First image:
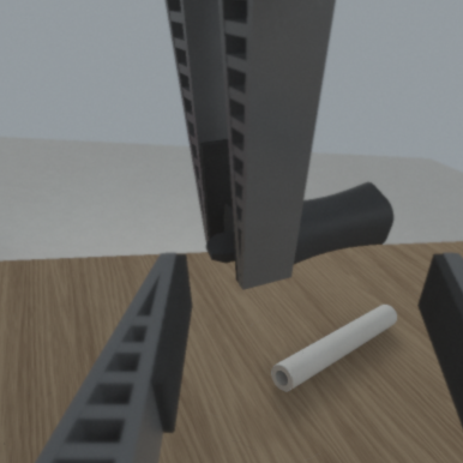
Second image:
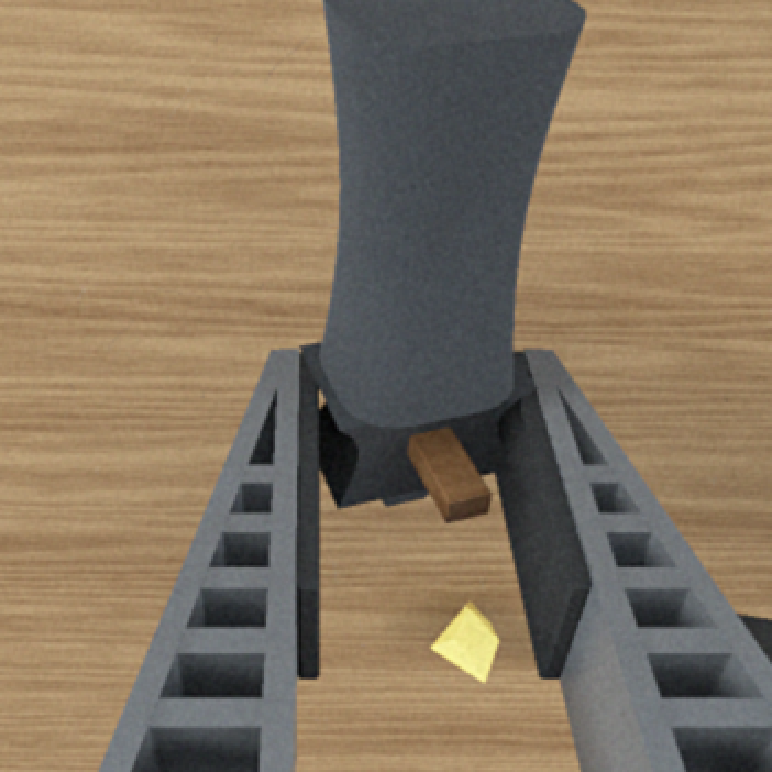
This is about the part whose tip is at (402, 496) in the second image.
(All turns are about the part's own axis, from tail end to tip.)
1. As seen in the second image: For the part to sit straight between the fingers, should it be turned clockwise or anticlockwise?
Clockwise
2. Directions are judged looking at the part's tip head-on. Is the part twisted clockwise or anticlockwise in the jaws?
Clockwise
